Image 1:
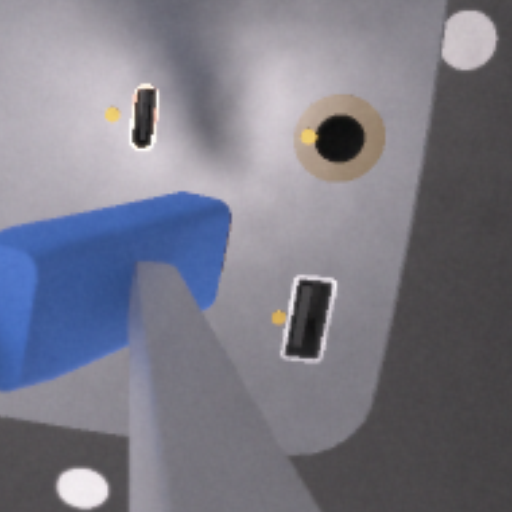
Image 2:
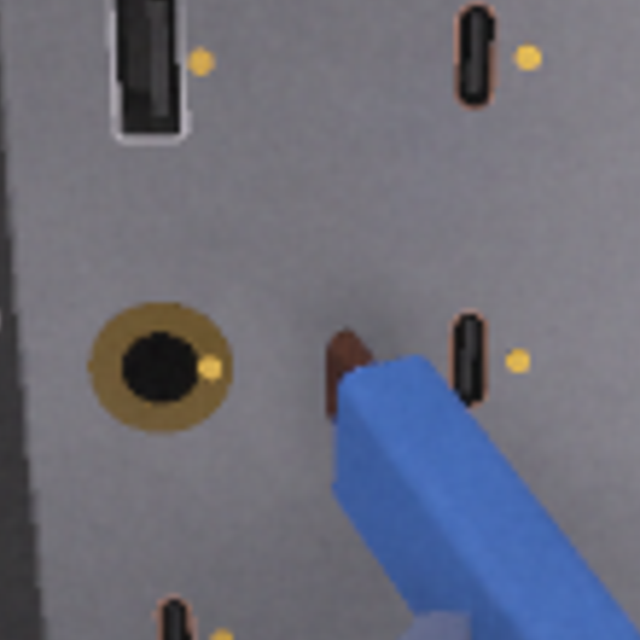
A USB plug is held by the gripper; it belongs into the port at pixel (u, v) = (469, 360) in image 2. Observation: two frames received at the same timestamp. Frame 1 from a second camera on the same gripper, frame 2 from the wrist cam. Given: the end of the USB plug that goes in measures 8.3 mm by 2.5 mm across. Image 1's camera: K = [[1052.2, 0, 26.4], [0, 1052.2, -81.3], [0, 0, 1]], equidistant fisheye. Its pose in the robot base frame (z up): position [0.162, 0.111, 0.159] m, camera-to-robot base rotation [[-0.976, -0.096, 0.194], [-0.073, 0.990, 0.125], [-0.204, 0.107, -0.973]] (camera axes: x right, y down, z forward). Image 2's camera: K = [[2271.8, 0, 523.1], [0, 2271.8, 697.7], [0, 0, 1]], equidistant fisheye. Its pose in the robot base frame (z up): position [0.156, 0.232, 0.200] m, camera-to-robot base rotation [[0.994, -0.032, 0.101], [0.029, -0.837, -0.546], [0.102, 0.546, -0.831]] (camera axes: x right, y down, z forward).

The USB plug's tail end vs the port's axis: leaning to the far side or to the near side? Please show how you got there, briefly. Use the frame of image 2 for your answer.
Tip at (339, 373)
30 mm back along its center line: (524, 627)
If it were straight, that would be at (355, 573)
The difference has a component of 99.3 px to the far side
At about 13.29 px/mm, that's 99.3 / 13.29 = 7.5 mm
Its tail end leans asin(7.5 / 30) = 14° that way, so its tip points to the near side
Answer: Far side
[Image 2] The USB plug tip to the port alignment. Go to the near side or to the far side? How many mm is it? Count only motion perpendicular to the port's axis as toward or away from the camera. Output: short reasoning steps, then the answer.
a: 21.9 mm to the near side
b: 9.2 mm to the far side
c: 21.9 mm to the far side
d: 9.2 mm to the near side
Image 2: tip at (339, 373), port at (469, 360)
Image 1: tip at (218, 241), port at (144, 117)
Let g be the gap along the axis, d the offset away from image 2's camera, and s the offset to the right in image 2
s ≈ -10.2 mm
In image 2 it looks -1.0 mm out along the axis: 0.42 g + 0.9 d + 0.06 s = -1.0
In image 1 it looks 11.0 mm out along the axis: 0.31 g - 0.9 d + 0.31 s = 11.0
Solving: g = 18.9 mm, d = -9.2 mm
Answer: b
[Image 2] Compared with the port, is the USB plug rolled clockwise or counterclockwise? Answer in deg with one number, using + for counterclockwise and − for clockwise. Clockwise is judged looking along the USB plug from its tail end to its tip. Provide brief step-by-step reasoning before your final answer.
Across its tip, its midline runs from (324, 376) to (355, 369)
Matched to the port, that would run from (324, 376) to (355, 369)
So it's rolled about 0°
Answer: 0
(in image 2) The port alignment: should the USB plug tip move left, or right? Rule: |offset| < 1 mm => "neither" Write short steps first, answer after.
Tip at (339, 373), port at (469, 360)
Gap along the axis ≈ 19.0 mm
Pushed straight in, it lands at (332, 275)
Its miss has a component of 123.5 px left
Scale that way ≈ 12.06 px/mm
Offset = 123.5 / 12.06 = 10.2 mm
Answer: Right
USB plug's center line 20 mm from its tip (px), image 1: (142, 267)
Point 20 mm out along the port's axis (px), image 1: (126, 169)
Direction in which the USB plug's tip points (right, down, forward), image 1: [0.53, 0.14, 0.83]
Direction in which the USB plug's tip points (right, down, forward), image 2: [-0.46, -0.65, 0.60]
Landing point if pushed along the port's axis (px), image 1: (222, 184)
